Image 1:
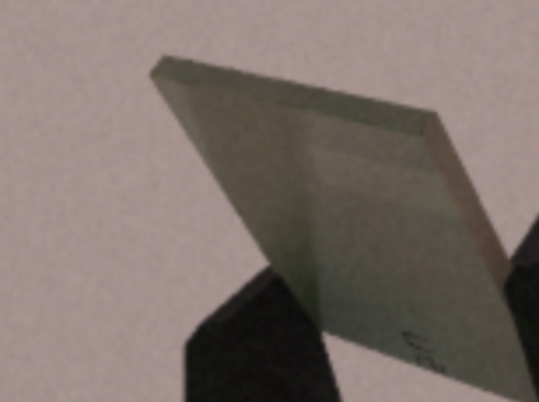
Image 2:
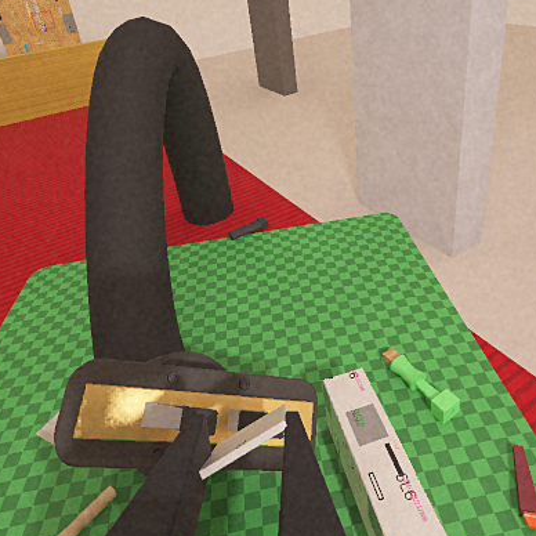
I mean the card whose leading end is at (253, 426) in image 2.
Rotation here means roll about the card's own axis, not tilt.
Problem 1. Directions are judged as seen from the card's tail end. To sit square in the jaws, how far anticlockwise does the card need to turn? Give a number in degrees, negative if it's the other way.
-27.2
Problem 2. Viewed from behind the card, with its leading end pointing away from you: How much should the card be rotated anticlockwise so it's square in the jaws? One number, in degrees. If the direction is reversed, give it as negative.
-27.2
